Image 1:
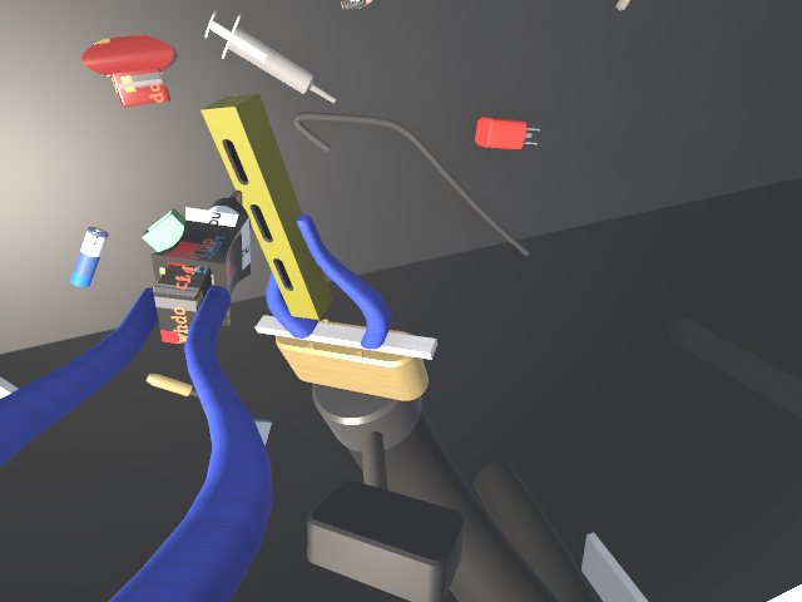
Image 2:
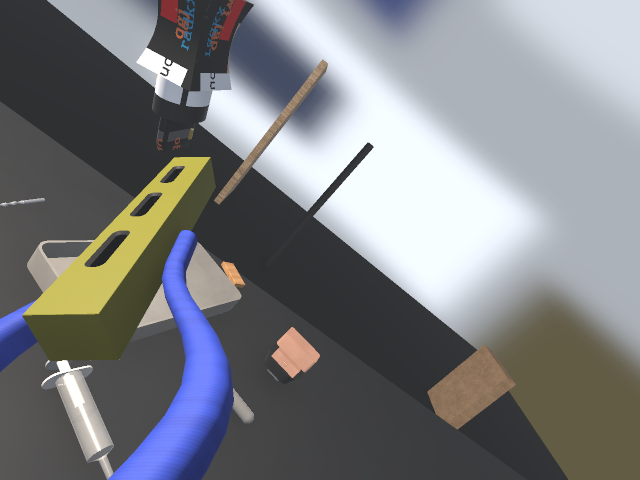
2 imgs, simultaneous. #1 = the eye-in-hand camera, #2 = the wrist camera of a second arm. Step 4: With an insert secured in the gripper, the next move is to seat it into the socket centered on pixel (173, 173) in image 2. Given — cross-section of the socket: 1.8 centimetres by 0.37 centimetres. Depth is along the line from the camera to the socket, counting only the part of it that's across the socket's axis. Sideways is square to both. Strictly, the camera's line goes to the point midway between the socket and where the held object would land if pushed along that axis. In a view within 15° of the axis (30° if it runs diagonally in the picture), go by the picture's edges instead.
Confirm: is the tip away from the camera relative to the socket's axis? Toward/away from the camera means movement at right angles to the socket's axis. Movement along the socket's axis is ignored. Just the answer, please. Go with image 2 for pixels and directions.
No
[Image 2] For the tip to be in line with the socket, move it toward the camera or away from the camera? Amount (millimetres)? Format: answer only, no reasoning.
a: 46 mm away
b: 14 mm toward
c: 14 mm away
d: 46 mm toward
c
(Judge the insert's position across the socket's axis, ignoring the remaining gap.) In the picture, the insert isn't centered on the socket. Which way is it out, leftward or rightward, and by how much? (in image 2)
Rightward, 2 mm
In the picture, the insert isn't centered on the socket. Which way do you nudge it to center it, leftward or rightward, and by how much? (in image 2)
Leftward, 2 mm
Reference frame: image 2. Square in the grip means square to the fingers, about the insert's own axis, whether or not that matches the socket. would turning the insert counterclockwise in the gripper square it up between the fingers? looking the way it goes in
yes
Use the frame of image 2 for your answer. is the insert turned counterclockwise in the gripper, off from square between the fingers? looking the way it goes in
no
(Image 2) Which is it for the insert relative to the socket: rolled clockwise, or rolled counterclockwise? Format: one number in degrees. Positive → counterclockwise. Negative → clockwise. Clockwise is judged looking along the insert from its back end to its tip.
-21
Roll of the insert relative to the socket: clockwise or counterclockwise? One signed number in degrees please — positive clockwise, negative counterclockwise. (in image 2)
21
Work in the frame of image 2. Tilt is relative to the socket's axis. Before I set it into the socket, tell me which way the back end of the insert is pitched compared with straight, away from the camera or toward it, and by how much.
Toward the camera by 9°
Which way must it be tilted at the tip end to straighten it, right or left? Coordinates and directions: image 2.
right
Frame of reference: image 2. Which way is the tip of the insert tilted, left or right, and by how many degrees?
Left, 21 degrees
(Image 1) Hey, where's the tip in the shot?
[238, 207]
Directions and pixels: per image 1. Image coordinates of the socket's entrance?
[235, 162]
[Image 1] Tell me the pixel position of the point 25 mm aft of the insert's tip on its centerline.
[221, 239]
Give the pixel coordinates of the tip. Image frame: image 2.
[173, 147]
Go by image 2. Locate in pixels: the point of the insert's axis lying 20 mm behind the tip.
[183, 96]
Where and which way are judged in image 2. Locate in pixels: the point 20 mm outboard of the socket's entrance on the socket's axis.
[162, 127]
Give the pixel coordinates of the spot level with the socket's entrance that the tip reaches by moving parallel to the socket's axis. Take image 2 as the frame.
[181, 184]
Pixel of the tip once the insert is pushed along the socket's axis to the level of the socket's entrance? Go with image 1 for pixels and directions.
[260, 189]
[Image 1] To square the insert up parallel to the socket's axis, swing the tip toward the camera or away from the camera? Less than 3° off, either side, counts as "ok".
Toward
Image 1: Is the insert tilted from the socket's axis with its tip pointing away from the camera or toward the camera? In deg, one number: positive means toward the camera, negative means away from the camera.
-21
